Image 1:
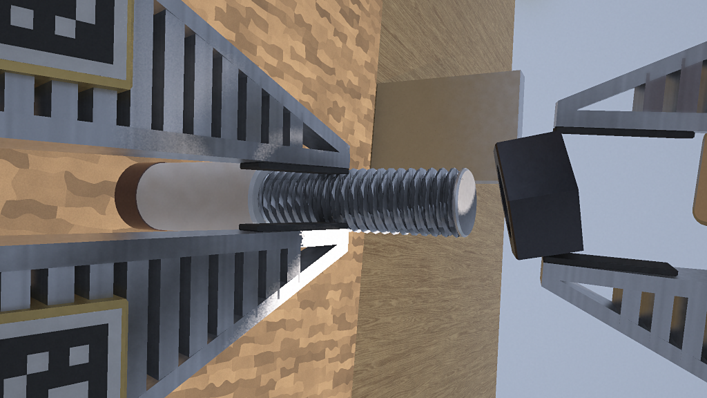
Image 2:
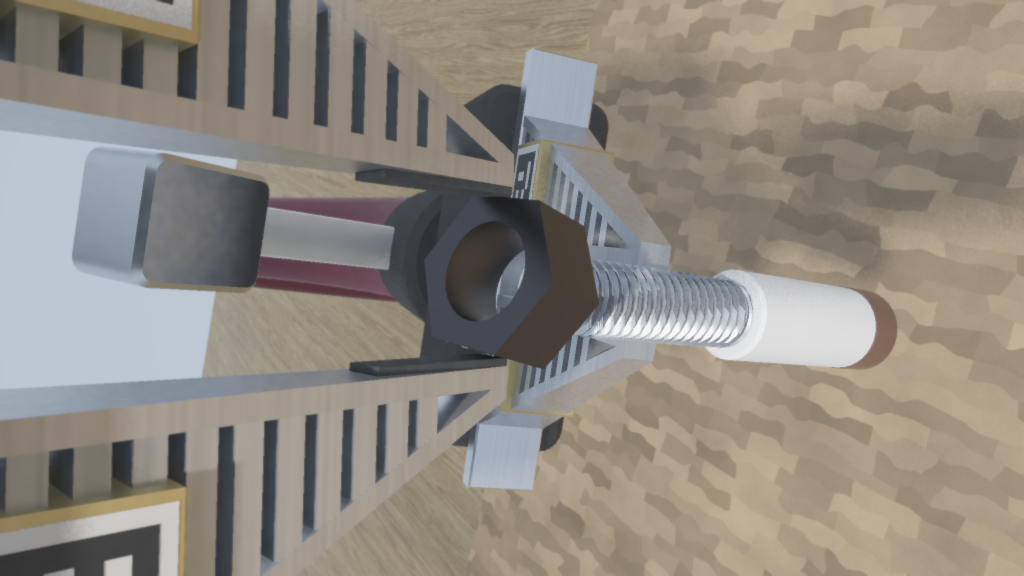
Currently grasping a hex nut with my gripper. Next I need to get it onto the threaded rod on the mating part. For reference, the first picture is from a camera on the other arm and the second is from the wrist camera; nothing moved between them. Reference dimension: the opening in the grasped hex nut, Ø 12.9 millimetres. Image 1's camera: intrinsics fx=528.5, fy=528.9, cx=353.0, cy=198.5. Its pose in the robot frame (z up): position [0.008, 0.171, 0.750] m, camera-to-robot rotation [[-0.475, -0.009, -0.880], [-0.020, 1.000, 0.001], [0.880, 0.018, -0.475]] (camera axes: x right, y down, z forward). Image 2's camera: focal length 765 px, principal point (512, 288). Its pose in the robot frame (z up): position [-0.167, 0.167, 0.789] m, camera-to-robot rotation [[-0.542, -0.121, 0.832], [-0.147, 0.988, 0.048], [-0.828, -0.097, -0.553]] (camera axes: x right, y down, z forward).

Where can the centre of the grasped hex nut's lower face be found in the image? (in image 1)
(504, 201)
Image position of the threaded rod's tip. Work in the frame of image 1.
(467, 202)
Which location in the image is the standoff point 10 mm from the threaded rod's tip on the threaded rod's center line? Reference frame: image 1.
(530, 204)
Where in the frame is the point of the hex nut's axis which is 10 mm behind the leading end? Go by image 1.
(565, 191)
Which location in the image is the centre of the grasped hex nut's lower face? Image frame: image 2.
(533, 291)
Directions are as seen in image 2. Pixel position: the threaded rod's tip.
(538, 292)
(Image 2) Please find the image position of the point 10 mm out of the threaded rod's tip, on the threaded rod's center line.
(478, 285)
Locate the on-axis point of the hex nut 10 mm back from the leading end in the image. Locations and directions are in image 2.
(484, 271)
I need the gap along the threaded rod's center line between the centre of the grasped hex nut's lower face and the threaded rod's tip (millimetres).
5 mm
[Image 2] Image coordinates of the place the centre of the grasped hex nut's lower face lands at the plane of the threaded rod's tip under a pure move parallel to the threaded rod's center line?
(561, 294)
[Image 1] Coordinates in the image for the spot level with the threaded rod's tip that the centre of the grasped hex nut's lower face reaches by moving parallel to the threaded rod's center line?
(476, 201)
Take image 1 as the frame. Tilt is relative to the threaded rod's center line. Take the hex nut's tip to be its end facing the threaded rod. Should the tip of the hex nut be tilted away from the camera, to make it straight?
Yes
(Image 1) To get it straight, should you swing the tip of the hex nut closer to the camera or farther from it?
farther
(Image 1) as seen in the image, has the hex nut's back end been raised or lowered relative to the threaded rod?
it's been raised.
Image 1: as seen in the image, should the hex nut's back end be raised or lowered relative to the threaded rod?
it should be lowered.
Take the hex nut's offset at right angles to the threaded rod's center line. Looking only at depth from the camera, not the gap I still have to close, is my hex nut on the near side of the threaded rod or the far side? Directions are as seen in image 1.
It's on the far side.
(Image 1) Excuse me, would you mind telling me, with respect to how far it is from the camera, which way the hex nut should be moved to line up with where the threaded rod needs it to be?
Nearer the camera
